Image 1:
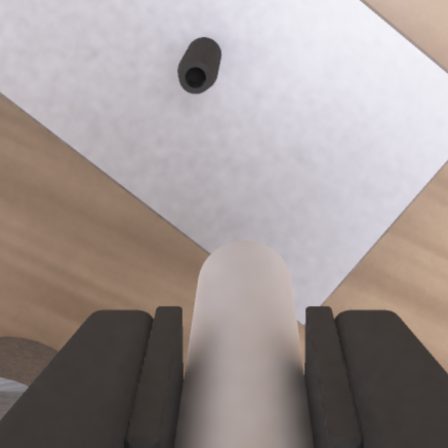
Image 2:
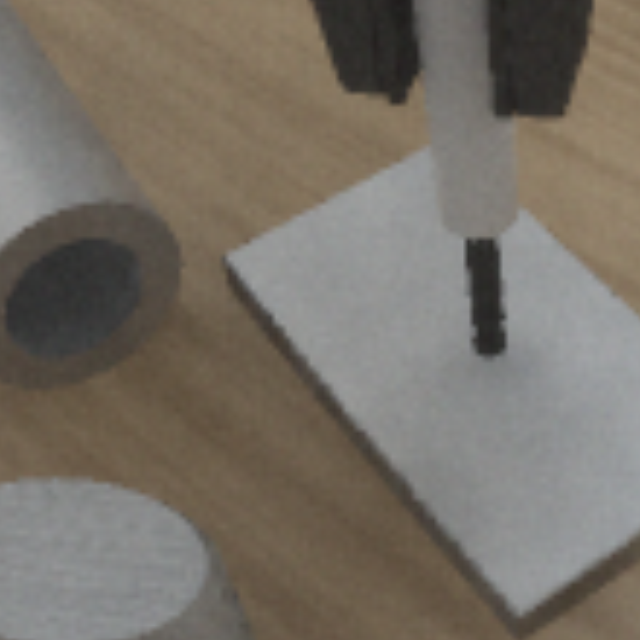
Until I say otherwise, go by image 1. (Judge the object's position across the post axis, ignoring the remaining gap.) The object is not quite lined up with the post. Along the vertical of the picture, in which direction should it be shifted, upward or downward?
Upward
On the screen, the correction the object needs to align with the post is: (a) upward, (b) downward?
(a) upward
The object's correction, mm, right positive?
-6.3 mm
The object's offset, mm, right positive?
6.3 mm
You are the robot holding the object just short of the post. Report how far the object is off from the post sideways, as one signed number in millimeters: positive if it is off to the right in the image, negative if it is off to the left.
+6.3 mm
